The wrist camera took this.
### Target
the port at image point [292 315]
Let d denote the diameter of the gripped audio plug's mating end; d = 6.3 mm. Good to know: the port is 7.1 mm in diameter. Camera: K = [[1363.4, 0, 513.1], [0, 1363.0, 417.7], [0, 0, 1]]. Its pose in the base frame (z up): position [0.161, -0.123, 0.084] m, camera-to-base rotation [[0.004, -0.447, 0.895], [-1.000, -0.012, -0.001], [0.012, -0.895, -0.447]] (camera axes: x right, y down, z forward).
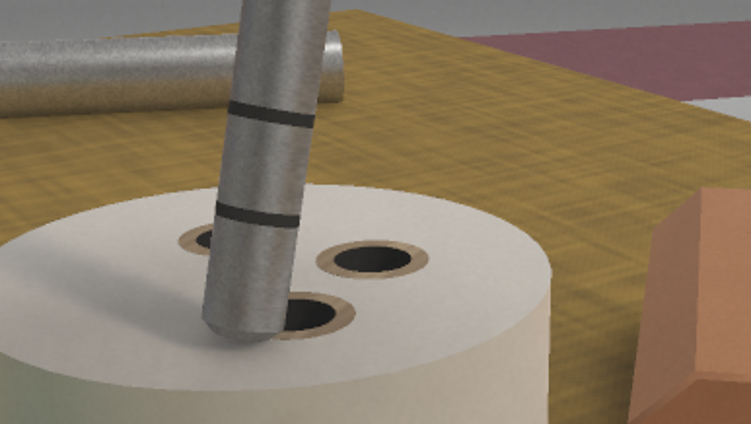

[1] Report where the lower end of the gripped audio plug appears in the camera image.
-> [241, 334]
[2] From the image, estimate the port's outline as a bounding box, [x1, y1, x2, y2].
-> [249, 299, 336, 332]
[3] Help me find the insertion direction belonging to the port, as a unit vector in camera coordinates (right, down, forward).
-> [-0.01, 0.89, 0.45]
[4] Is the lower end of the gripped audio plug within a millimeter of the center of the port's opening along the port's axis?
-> yes
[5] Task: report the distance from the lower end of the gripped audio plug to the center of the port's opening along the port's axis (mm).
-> 1
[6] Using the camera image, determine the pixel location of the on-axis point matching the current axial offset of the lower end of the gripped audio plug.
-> [292, 306]
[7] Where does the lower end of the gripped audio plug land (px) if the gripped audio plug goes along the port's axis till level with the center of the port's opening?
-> [242, 343]
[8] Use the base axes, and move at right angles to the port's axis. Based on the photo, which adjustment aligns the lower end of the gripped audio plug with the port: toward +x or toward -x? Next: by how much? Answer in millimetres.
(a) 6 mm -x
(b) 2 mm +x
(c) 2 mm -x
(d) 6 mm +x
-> d
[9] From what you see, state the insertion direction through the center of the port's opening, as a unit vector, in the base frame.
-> [0.00, 0.00, -1.00]
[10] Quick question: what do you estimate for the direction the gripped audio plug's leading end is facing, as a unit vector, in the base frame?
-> [-0.23, 0.17, -0.96]
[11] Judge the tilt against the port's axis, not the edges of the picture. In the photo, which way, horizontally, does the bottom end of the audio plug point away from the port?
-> Left
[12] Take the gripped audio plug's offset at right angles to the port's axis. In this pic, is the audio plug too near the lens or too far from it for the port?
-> Too near
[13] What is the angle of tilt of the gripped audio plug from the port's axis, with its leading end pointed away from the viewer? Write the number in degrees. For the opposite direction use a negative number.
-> -11
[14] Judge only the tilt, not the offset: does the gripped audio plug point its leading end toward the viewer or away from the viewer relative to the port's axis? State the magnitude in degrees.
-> 11° toward
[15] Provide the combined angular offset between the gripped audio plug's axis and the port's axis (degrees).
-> 16
